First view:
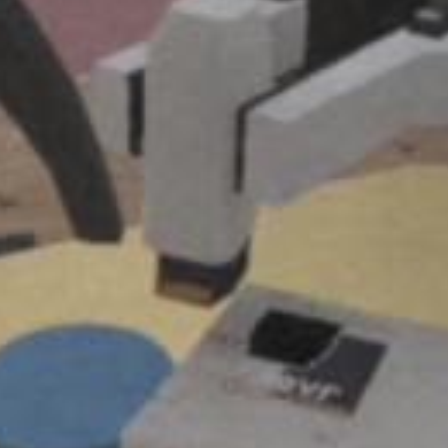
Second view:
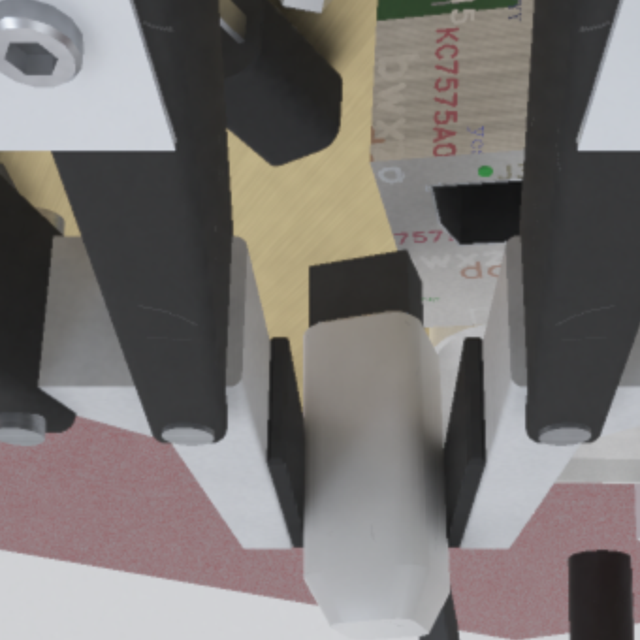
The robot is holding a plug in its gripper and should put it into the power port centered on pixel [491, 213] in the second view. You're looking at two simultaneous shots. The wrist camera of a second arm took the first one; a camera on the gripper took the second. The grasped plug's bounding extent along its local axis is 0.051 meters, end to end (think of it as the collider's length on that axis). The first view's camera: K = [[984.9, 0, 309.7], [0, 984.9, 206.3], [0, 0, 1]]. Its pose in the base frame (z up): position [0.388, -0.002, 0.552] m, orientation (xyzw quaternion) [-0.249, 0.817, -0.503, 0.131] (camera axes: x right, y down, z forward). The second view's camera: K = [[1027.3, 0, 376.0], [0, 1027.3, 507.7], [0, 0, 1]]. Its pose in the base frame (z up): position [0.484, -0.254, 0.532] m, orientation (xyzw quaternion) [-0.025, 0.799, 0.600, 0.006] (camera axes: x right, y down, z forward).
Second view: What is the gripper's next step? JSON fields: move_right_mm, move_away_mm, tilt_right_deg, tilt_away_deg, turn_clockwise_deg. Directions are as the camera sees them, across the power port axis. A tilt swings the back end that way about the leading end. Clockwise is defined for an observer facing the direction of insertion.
{"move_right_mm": 16.9, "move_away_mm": -4.6, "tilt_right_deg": -4, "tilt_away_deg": 1, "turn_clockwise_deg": 5}
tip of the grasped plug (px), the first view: [197, 282]
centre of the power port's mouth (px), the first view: [291, 338]
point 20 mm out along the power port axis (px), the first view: [294, 241]
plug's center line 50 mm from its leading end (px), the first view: [213, 10]
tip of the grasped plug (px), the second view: [371, 282]
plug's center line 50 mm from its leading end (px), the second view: [380, 622]
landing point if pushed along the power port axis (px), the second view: [374, 229]
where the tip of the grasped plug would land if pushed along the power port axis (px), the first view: [198, 322]
